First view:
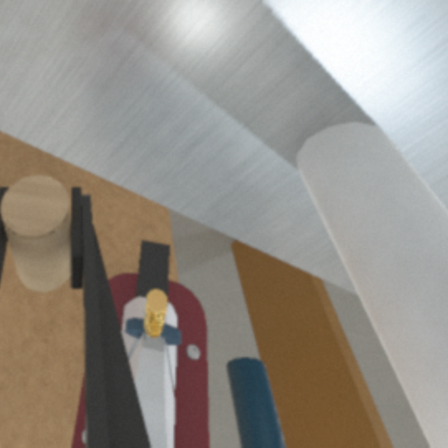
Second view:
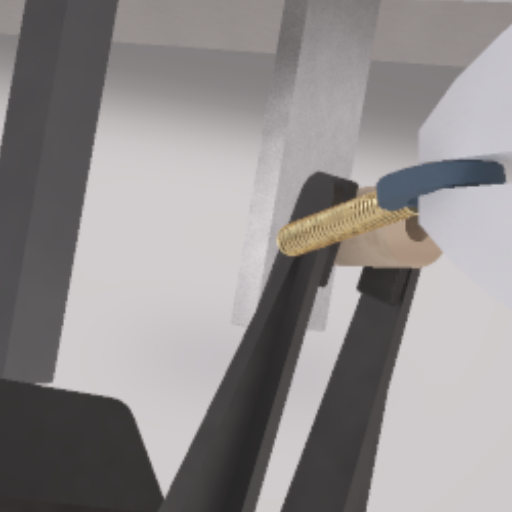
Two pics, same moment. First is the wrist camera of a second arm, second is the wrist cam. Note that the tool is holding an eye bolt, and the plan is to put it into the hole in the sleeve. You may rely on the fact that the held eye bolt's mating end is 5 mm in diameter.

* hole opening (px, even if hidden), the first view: (45, 261)
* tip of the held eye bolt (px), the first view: (157, 300)
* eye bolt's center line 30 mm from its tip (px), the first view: (153, 327)
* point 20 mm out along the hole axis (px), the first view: (52, 298)
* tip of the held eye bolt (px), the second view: (289, 241)
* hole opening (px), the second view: (418, 225)
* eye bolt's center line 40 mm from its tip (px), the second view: (461, 179)
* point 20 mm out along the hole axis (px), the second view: (503, 223)
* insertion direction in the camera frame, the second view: [-0.52, 0.00, 0.86]
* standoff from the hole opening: 2.3 mm
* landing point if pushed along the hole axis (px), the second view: (281, 241)
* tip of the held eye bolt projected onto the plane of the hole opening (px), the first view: (157, 296)
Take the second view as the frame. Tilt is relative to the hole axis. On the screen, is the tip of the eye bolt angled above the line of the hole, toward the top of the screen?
No
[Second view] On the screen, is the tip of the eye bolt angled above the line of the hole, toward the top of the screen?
No
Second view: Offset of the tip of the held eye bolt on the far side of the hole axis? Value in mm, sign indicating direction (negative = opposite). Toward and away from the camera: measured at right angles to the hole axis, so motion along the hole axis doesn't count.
-27.2
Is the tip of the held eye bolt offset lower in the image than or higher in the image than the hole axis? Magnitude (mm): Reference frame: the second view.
lower, 2.2 mm
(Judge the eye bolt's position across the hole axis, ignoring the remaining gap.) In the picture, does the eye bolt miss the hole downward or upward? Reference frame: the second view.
It misses downward in the picture.
